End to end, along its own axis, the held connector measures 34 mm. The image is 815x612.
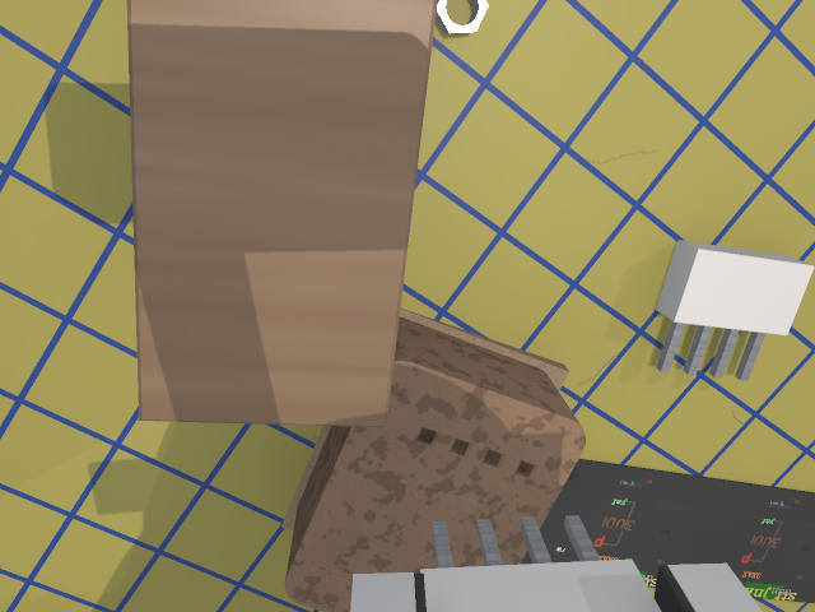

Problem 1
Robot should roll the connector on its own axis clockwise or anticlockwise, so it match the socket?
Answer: clockwise
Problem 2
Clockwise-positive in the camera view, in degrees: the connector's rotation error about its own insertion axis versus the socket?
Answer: -23°
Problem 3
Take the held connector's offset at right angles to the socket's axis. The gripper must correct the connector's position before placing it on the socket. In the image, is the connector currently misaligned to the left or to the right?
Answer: To the right
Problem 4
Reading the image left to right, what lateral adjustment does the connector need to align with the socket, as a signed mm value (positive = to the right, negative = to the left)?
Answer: -1.2 mm
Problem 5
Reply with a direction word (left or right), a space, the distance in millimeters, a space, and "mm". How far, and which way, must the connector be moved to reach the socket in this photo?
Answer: left 1.2 mm
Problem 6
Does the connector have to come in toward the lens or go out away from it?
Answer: out
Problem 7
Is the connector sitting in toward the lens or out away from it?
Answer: in
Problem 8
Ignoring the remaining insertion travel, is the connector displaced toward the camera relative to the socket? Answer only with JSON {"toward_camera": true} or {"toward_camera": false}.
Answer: {"toward_camera": true}
